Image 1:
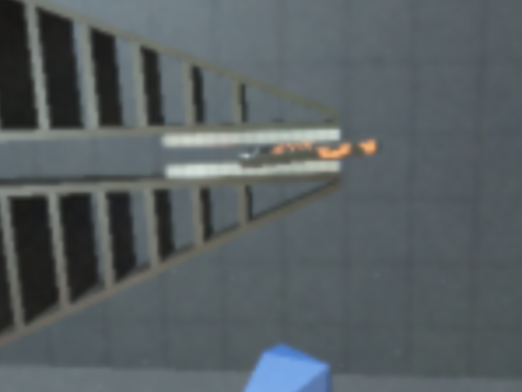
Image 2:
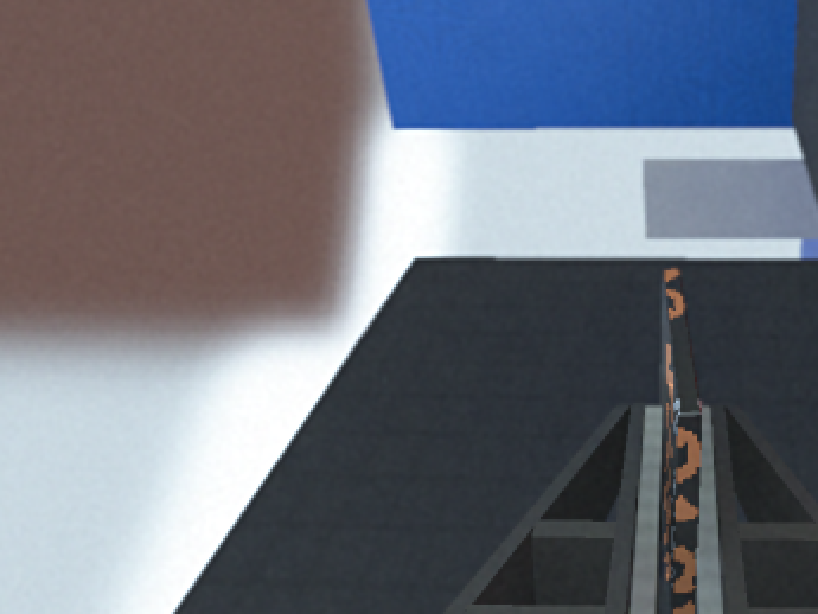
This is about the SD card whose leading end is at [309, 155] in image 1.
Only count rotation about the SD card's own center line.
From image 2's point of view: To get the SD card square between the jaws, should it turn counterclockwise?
No
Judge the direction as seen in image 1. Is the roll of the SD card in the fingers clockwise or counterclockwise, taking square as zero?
Counterclockwise
